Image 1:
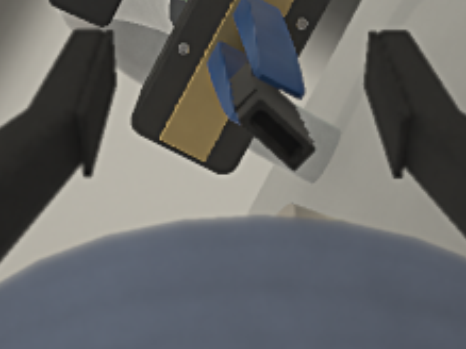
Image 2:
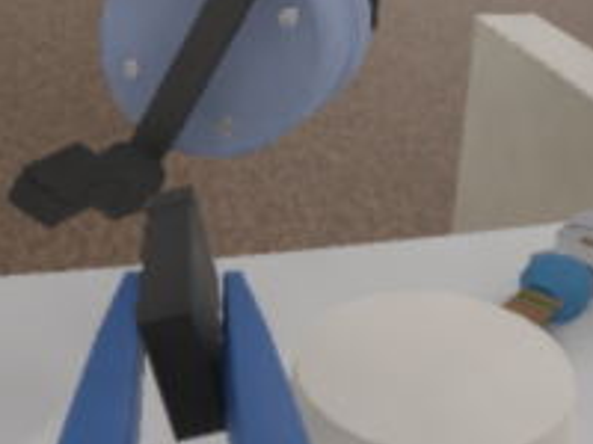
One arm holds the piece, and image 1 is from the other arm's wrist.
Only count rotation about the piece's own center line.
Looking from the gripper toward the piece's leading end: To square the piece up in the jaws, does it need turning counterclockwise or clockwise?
Clockwise
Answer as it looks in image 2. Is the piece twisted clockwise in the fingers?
No
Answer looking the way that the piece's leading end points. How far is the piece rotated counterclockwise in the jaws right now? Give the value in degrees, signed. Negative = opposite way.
15
